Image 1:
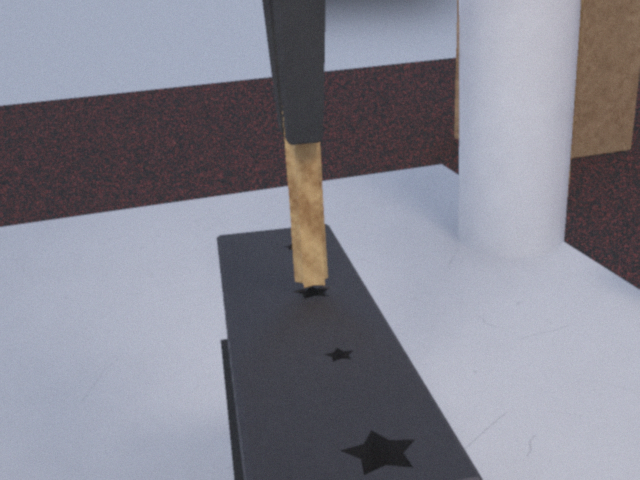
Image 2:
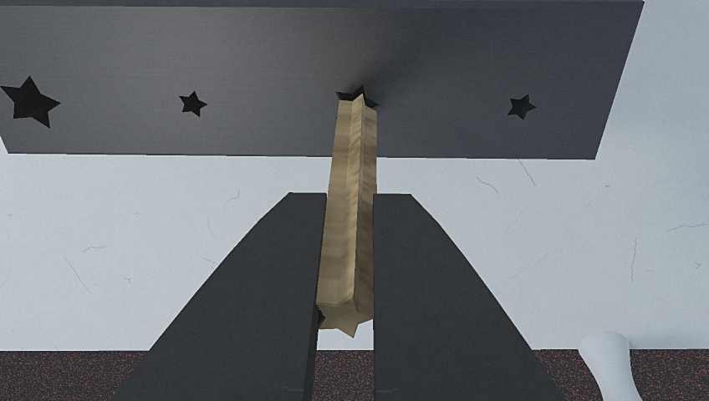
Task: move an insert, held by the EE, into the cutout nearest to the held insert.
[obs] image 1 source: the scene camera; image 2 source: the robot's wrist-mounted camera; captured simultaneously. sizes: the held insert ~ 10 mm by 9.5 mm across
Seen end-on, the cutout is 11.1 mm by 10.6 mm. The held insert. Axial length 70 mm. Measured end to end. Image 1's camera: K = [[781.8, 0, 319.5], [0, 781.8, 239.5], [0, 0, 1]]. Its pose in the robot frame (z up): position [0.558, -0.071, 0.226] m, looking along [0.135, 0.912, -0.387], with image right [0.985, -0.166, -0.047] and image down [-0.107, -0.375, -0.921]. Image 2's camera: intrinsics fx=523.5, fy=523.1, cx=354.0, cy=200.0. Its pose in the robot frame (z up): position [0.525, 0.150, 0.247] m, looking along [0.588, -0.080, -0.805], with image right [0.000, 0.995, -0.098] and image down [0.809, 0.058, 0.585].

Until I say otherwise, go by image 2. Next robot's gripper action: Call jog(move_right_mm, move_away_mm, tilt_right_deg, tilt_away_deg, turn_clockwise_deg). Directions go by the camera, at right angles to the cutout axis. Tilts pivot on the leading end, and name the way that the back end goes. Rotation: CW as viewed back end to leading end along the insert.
jog(0.0, 0.0, 1, 0, 0)
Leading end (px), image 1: (312, 282)
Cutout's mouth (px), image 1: (313, 291)
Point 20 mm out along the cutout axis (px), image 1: (308, 227)
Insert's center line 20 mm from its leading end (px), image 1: (308, 218)
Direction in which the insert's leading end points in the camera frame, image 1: [0.06, 0.94, 0.33]
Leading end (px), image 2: (356, 110)
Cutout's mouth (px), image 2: (356, 105)
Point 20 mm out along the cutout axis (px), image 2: (354, 143)
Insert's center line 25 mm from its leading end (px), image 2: (352, 161)
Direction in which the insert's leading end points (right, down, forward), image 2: [0.03, -0.59, 0.81]
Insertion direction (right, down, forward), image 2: [0.02, -0.59, 0.81]
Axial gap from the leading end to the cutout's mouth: 3 mm
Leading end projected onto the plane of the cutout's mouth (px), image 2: (356, 105)
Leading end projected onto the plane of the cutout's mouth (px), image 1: (312, 291)
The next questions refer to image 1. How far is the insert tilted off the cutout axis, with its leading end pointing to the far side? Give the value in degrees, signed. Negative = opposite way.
1
